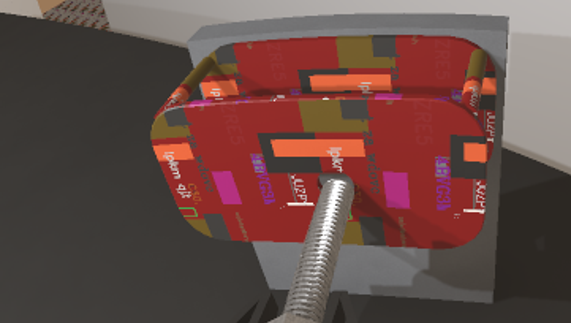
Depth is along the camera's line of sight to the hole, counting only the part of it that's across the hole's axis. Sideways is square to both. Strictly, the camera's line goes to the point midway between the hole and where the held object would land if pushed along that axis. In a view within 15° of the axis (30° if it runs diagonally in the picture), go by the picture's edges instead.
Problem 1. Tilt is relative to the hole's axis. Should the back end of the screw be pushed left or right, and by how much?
Left, 3°

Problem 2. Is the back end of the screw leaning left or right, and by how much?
Right, 3°

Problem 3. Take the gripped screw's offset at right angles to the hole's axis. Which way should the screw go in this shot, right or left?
It should go left.

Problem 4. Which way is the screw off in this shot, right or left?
It's off to the right.

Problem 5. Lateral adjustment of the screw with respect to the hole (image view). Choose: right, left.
Left

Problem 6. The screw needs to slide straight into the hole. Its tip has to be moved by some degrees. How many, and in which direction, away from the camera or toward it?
2 degrees, toward the camera.

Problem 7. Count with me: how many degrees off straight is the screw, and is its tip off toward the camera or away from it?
2 degrees, away from the camera.
